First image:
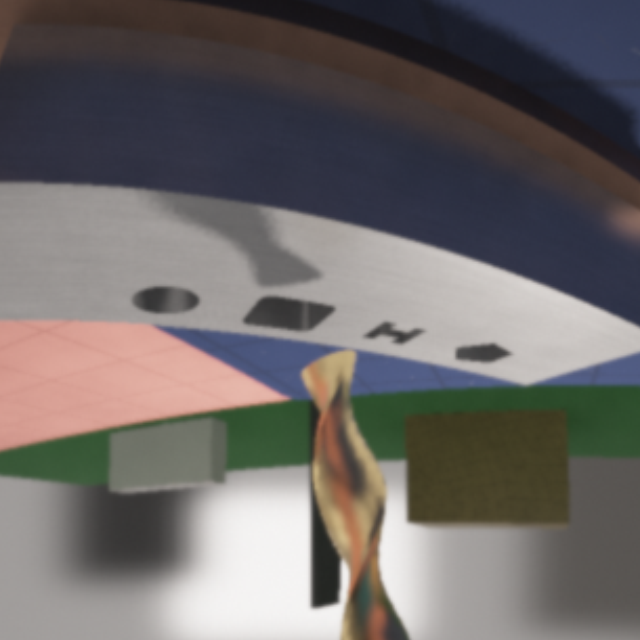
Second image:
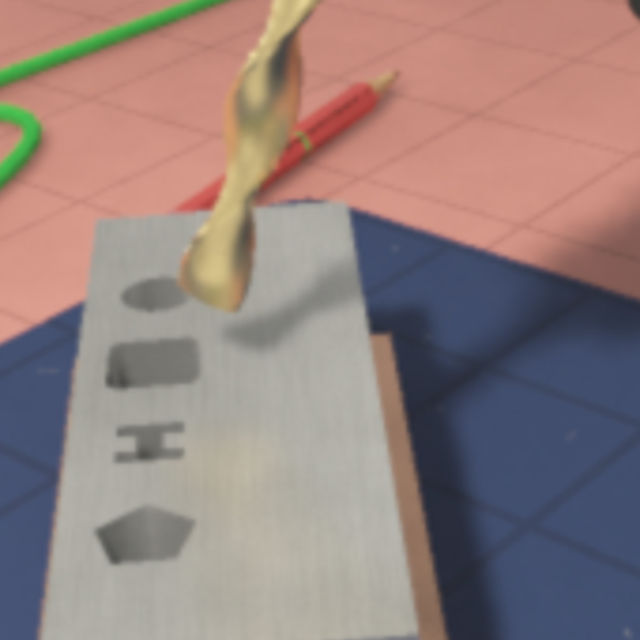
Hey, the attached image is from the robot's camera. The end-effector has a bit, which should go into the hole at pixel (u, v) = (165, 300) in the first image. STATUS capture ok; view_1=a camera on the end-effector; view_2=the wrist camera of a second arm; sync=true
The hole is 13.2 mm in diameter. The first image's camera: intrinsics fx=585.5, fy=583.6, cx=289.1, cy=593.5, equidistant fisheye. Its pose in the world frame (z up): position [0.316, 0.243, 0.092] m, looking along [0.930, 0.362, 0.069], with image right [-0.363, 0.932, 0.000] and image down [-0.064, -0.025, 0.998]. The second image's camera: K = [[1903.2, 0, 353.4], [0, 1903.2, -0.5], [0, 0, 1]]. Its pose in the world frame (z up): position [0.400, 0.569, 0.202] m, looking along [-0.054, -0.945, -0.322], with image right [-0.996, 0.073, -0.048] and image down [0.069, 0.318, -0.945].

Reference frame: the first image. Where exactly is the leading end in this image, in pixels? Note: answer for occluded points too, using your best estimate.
[328, 364]
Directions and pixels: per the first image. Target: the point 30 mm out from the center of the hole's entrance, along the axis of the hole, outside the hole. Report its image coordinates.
[159, 451]
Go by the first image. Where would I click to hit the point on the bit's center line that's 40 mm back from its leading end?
[364, 572]
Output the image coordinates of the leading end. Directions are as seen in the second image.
[208, 296]
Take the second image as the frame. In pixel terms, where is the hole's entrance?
[157, 294]
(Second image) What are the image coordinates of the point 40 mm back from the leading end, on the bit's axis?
[271, 75]
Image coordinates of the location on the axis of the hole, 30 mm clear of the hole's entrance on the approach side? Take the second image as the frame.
[143, 140]
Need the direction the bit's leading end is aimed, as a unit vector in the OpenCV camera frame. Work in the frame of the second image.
[-0.27, 0.92, 0.30]
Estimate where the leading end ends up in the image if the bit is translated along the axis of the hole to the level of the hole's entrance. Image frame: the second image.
[214, 370]
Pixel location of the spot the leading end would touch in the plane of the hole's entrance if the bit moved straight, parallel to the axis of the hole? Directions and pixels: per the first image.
[327, 299]
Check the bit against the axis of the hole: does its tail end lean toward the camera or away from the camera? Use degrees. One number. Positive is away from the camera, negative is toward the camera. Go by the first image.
-17
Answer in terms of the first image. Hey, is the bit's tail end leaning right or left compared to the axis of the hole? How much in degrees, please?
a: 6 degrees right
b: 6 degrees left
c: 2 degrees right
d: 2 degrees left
a
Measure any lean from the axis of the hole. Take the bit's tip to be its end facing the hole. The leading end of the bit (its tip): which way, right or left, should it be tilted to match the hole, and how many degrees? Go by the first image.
Right, 6°
